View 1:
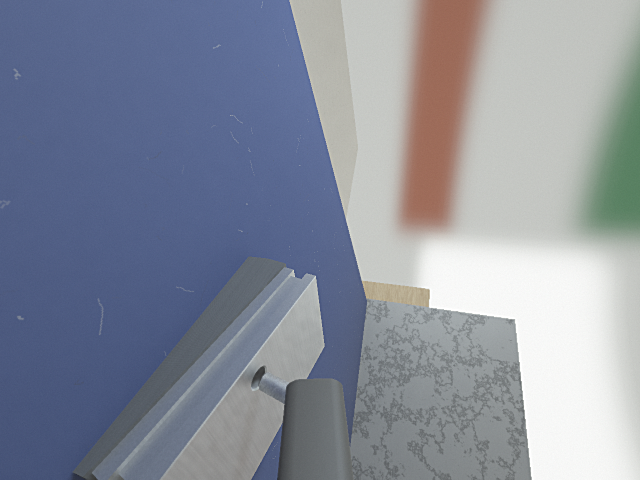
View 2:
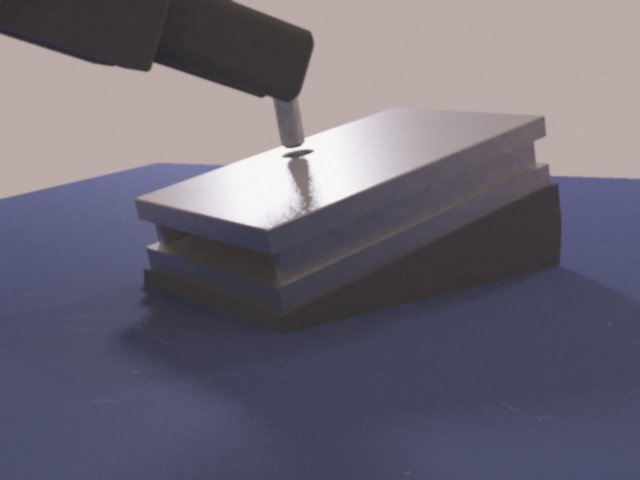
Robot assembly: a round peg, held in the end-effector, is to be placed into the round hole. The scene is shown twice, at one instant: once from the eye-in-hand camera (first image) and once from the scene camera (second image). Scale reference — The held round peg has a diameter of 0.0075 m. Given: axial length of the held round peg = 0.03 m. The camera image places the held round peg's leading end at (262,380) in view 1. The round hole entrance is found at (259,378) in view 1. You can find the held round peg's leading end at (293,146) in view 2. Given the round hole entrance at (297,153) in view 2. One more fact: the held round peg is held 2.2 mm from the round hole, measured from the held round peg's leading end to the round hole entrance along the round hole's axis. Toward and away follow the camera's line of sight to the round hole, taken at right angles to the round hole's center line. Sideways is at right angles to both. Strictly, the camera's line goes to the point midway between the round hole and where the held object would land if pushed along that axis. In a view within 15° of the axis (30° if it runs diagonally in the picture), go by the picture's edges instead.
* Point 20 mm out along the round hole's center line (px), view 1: (298,398)
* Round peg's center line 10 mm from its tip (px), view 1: (281,390)
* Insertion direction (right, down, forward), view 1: [-0.88, -0.19, 0.43]
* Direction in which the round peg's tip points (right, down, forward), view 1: [-0.88, -0.20, 0.43]
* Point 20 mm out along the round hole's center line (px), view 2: (286,89)
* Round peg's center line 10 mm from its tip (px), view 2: (288,114)
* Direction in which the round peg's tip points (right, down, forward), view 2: [0.16, 0.93, 0.33]
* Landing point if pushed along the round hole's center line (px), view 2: (295,153)
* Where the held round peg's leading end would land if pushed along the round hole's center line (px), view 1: (258,377)

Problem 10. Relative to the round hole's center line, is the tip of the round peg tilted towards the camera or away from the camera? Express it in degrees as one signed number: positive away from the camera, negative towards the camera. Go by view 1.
0

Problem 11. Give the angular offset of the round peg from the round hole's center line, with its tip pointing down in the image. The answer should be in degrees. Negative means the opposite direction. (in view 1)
0

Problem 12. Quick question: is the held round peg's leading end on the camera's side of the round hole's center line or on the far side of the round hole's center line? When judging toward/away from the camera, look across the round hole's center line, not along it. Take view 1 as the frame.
Camera's side
